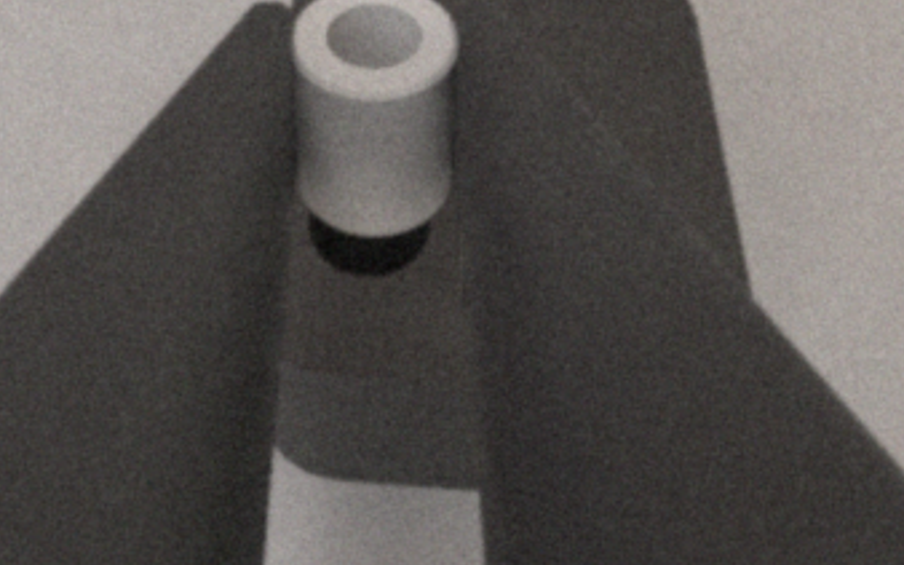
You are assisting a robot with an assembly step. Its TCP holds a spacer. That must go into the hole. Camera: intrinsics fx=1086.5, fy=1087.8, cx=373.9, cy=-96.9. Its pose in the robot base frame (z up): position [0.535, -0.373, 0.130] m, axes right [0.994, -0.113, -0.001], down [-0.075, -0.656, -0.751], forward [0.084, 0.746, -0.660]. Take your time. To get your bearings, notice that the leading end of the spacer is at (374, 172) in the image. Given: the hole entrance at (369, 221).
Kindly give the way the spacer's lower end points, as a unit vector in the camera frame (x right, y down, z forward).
[0.00, 0.81, 0.58]

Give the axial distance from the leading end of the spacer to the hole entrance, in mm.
26 mm

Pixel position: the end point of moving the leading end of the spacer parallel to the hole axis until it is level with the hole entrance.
(374, 321)

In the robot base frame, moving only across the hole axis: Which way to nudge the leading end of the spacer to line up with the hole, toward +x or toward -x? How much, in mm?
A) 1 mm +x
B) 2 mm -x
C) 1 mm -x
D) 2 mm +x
A

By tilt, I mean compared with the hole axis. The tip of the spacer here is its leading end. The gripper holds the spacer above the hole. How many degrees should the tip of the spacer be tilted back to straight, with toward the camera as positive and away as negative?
-6°

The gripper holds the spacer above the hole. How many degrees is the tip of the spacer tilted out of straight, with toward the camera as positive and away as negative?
+6°

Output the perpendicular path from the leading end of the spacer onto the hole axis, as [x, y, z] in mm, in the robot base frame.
[0.7, 11.5, 0.0]

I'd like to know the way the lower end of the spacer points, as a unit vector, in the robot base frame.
[-0.01, -0.10, -0.99]

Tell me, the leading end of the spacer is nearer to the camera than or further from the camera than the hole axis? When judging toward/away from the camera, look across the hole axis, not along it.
Nearer

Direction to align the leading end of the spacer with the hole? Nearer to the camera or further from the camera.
Further

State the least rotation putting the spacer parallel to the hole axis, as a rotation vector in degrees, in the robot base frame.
[6, -1, 0]
